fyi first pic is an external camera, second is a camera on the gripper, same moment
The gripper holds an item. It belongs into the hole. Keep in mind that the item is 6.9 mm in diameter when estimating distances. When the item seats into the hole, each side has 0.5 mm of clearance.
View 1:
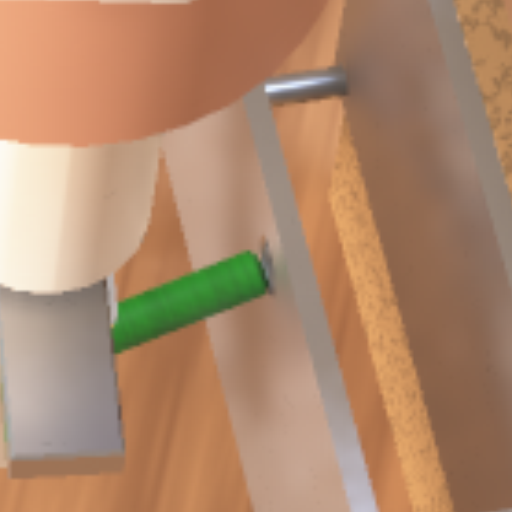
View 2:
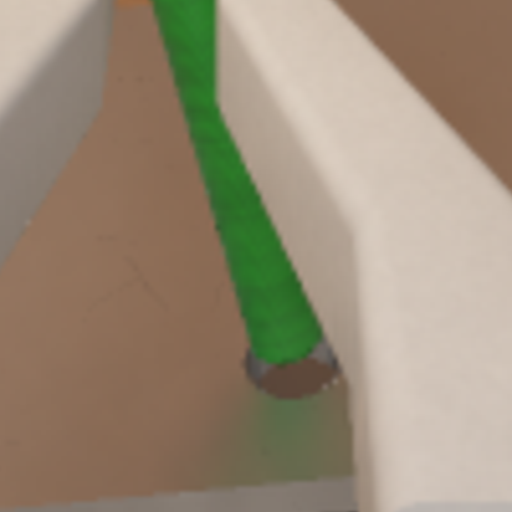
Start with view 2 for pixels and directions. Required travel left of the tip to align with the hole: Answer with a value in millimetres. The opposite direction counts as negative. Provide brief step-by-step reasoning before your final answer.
Tip at [290, 346], hole at [294, 358]
Gap along the axis ≈ 0.7 mm
Pushed straight in, it lands at [291, 353]
Its miss has a component of 2.3 px left
Scale that way ≈ 11.24 px/mm
Offset = 2.3 / 11.24 = 0.2 mm
Answer: -0.2
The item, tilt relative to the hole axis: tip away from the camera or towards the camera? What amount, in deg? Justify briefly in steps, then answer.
If it were straight, the item would be seen about 48° from end-on
It's seen about 58° from end-on
Its back end leans 58 - 48 = 10° away from the camera, so its tip points towards the camera
Answer: Towards, 10°
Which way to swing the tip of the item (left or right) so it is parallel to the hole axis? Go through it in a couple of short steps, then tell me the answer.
Tip at [290, 346]
30 mm back along its center line: [200, 31]
If it were straight, that would be at [253, 51]
The difference has a component of 51.6 px left
At about 11.6 px/mm, that's 51.6 / 11.6 = 4.4 mm
Its back end leans asin(4.4 / 30) = 8° that way, so its tip points right
Answer: Left
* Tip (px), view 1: [262, 270]
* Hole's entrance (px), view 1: [267, 265]
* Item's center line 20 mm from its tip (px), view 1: [132, 322]
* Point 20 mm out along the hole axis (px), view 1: [129, 287]
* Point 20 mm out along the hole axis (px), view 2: [270, 164]
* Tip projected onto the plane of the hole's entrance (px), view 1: [267, 269]
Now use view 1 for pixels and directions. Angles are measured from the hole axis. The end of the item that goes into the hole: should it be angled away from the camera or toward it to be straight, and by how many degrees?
Away from the camera, 4°
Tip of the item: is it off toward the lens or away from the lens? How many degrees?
Toward the lens, 4°
